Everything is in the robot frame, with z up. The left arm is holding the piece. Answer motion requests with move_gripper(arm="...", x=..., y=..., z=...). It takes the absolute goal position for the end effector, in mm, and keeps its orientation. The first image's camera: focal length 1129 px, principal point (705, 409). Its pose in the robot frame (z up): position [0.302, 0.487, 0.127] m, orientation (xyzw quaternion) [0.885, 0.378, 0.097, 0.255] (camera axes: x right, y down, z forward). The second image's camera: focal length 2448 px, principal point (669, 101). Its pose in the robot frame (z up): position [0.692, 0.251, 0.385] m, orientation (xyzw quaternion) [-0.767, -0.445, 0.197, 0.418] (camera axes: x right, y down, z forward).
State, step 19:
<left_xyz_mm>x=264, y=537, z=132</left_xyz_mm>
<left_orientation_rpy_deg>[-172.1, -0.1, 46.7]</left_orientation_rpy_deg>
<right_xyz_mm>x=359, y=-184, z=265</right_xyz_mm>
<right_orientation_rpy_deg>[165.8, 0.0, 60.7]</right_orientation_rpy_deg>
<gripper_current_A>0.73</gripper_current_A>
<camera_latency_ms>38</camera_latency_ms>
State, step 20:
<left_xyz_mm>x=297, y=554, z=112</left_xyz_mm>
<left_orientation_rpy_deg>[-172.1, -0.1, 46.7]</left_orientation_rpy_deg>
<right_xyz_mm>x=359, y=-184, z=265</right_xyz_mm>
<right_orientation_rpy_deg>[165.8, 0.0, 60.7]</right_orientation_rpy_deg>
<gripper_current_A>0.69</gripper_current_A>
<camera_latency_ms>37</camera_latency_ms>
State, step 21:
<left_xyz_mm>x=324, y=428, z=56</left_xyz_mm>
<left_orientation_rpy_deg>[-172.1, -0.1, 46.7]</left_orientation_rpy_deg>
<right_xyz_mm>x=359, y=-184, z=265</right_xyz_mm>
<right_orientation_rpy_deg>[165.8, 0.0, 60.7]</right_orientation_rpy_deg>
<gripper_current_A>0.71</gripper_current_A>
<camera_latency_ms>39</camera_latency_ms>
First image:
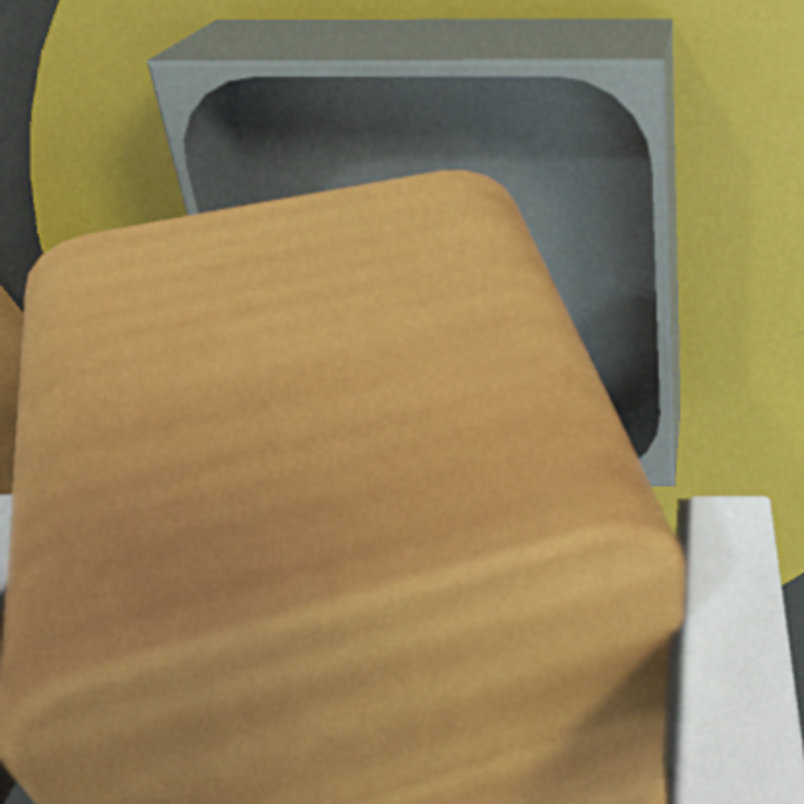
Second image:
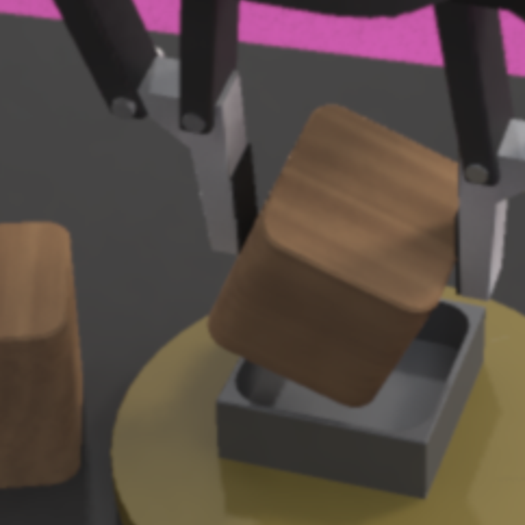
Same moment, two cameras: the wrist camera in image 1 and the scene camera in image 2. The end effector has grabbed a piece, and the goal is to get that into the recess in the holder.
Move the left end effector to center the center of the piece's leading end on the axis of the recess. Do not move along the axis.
move_gripper(arm="left", x=328, y=436, z=56)
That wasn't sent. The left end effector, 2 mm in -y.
move_gripper(arm="left", x=324, y=426, z=56)
